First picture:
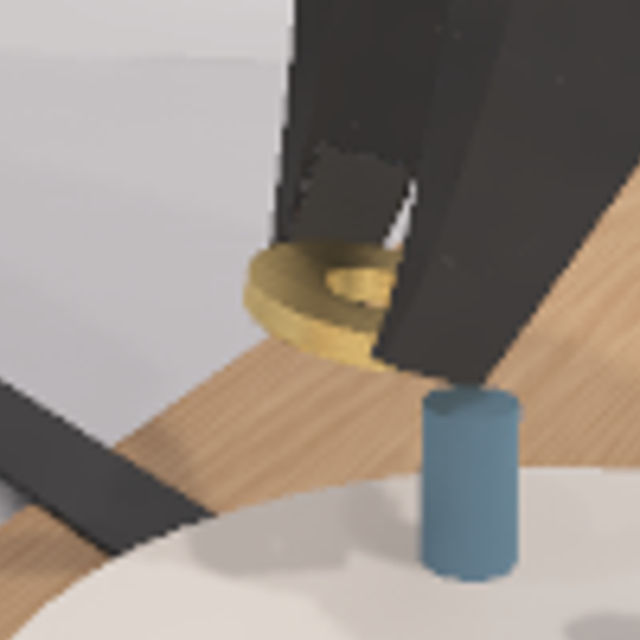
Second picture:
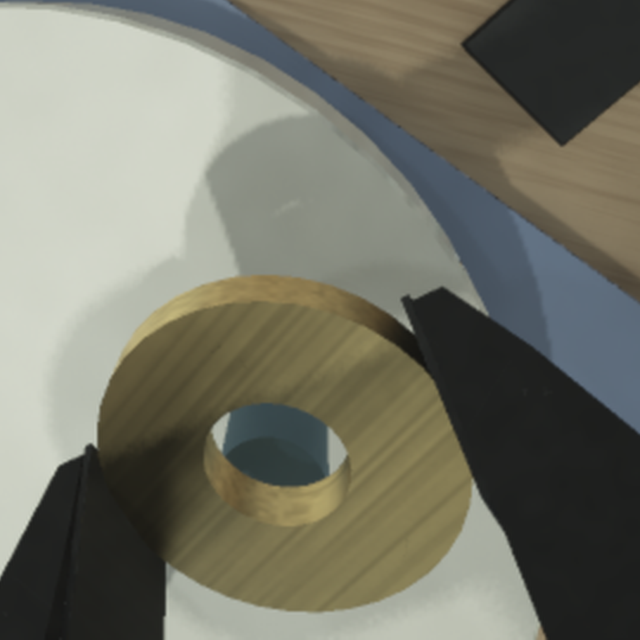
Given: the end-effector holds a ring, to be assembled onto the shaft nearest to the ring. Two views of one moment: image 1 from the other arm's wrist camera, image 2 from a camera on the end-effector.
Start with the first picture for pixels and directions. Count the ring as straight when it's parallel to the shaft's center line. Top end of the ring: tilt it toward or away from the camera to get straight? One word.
away
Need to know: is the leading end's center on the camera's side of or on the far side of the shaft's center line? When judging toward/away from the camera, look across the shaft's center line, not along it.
Far side
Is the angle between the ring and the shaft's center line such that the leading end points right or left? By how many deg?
10 degrees left
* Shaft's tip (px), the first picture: [470, 401]
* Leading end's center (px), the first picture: [370, 320]
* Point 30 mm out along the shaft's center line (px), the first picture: [473, 212]
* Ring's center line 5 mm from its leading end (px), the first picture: [376, 290]
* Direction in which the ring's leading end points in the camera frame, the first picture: [-0.14, 0.94, 0.32]
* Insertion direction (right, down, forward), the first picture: [0.03, 0.97, 0.26]
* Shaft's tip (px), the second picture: [271, 491]
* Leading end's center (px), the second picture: [279, 430]
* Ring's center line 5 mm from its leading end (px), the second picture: [276, 463]
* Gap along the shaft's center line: 11.7 mm
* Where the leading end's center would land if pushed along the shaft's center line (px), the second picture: [284, 379]
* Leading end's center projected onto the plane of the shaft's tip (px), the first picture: [370, 392]
